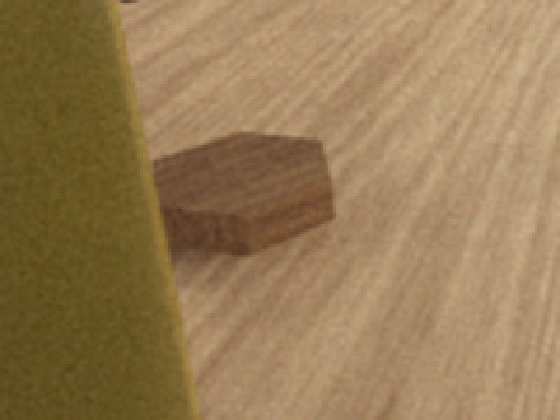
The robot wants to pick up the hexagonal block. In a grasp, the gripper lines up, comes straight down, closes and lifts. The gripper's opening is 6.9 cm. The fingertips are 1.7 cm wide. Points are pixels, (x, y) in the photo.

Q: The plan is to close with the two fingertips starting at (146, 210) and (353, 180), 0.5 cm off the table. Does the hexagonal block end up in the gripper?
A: Yes.
